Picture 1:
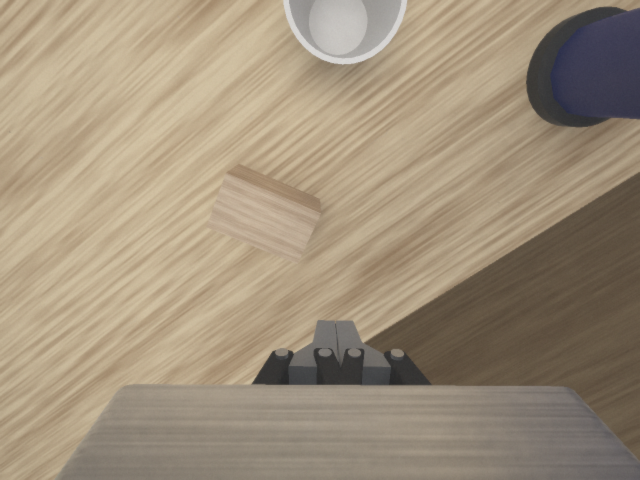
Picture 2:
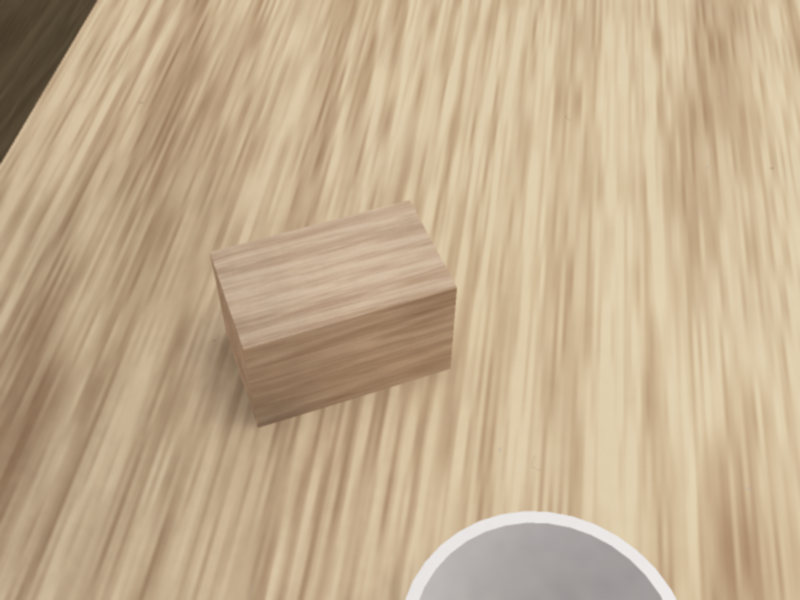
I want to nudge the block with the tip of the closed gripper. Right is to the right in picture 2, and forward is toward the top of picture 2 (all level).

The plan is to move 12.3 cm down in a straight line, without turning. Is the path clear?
Yes
